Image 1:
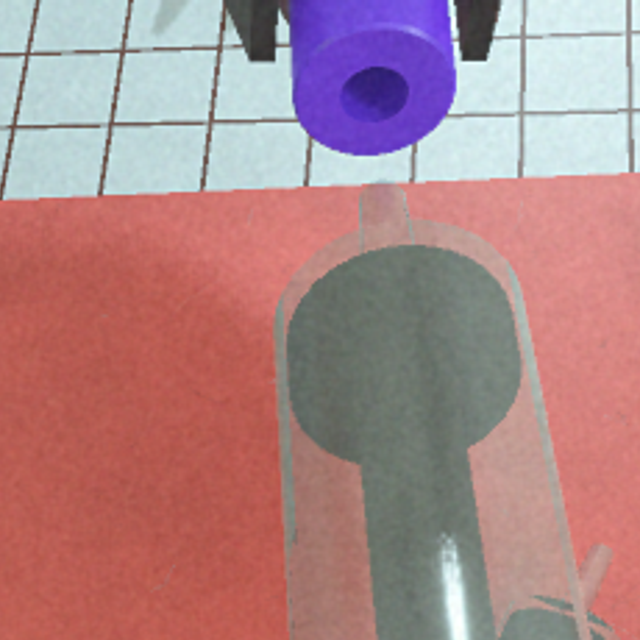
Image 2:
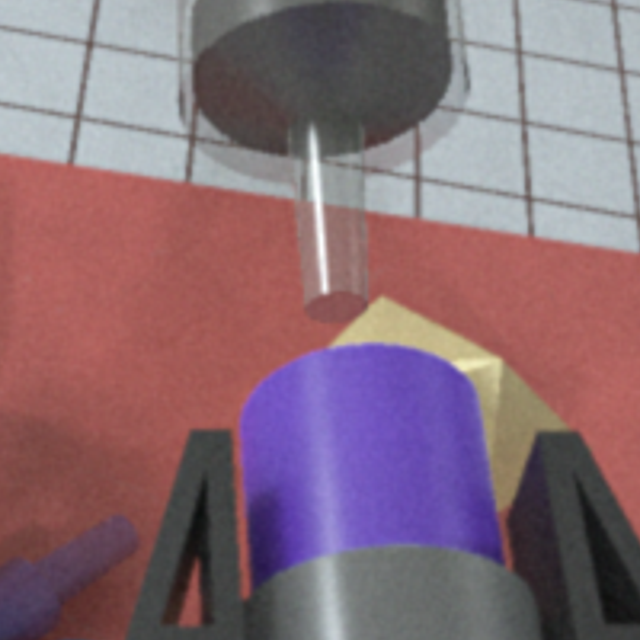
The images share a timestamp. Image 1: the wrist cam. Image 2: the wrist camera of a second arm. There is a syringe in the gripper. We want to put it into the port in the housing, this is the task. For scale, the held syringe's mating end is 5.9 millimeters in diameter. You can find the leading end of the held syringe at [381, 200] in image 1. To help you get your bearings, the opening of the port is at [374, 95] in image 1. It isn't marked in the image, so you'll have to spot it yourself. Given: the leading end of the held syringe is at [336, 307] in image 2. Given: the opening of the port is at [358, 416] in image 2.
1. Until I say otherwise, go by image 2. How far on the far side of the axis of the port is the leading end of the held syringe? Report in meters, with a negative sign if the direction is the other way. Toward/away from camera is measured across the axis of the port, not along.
0.0021

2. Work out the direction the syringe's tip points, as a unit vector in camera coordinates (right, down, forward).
[0.01, 0.91, -0.42]

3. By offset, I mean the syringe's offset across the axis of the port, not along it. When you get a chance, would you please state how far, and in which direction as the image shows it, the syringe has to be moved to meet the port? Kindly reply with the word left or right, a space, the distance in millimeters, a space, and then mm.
right 0.7 mm

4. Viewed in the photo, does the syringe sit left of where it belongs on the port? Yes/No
Yes

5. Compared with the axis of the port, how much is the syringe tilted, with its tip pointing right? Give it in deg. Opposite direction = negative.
-2

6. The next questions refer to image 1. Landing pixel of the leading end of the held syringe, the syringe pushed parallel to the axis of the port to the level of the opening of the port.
[375, 112]

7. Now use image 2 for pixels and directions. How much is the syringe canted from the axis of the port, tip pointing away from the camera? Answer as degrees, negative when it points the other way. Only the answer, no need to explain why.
10

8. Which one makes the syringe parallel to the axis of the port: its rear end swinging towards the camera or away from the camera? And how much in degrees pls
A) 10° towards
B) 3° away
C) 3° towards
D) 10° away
D

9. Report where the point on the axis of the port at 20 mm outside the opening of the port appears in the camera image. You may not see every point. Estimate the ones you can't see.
[336, 209]

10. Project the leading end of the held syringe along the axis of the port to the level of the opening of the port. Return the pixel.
[350, 435]

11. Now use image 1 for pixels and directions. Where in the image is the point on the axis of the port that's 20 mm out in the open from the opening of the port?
[385, 245]

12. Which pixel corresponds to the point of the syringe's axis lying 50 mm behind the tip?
[428, 575]

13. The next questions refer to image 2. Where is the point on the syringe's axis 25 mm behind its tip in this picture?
[319, 42]
